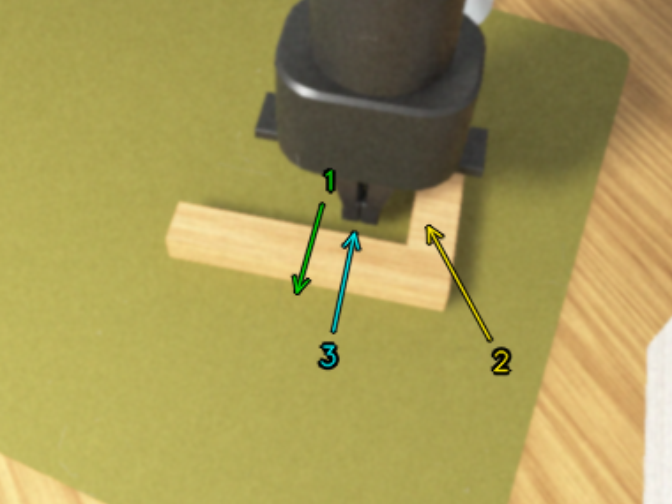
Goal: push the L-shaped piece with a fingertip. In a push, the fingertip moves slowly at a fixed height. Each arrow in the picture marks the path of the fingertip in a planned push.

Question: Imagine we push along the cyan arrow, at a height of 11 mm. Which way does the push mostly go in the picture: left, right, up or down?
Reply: up

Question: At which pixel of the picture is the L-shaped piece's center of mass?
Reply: [359, 229]

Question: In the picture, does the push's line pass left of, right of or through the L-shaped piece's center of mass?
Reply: Through it

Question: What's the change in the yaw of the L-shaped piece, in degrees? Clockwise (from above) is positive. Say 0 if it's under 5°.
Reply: 0
